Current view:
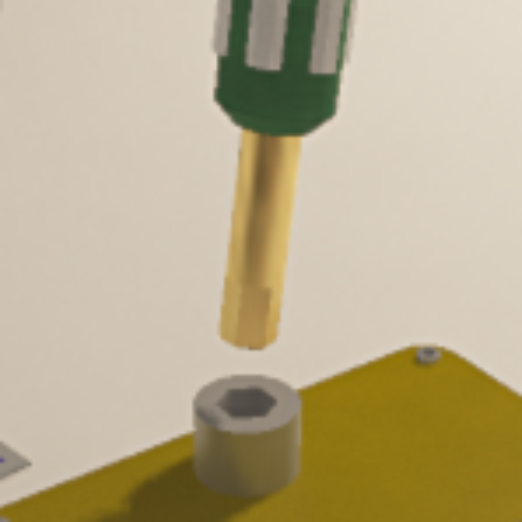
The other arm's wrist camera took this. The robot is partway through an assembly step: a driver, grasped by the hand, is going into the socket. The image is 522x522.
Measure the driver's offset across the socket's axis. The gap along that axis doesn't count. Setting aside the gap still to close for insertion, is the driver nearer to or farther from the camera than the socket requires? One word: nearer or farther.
farther
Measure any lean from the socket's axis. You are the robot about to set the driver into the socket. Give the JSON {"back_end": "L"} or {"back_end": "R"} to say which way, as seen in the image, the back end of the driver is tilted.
{"back_end": "R"}
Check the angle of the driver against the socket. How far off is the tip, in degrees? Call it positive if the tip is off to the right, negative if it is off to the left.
-7°
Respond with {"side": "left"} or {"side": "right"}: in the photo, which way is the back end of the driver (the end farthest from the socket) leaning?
{"side": "right"}
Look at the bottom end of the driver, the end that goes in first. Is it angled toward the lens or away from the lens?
toward
